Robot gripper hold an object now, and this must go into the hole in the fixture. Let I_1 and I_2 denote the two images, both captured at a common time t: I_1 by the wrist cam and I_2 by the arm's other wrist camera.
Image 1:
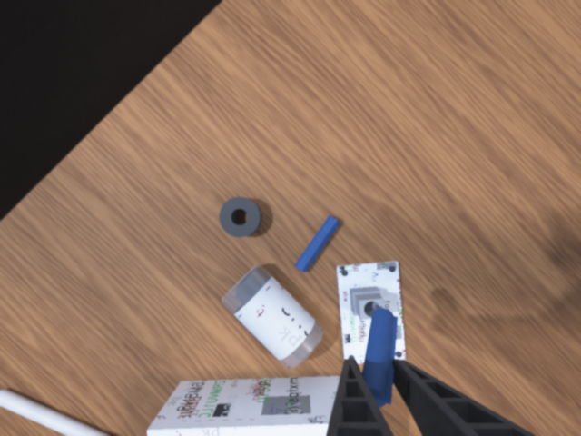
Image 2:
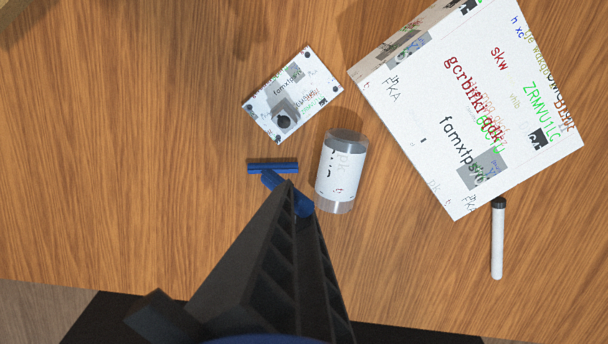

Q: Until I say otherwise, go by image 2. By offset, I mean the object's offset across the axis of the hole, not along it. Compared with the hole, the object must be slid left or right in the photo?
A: Right

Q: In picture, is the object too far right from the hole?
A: No

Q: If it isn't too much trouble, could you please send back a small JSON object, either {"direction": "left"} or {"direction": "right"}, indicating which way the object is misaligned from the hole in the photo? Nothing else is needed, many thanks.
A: {"direction": "left"}

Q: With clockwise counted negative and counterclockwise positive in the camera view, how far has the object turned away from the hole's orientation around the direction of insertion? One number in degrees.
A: -5°

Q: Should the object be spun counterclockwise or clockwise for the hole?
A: Counterclockwise

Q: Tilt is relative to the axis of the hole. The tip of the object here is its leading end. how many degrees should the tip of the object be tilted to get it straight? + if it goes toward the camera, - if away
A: +8°

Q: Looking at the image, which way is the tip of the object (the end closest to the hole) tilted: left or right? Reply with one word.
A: left

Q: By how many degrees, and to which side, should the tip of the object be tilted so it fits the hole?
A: 30° to the right

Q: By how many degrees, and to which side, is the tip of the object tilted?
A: 30° to the left

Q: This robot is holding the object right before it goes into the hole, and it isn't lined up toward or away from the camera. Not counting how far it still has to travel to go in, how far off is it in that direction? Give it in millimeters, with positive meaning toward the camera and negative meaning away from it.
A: -18.2 mm

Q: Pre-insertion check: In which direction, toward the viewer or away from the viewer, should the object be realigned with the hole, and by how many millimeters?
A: Toward the viewer, 18.2 mm
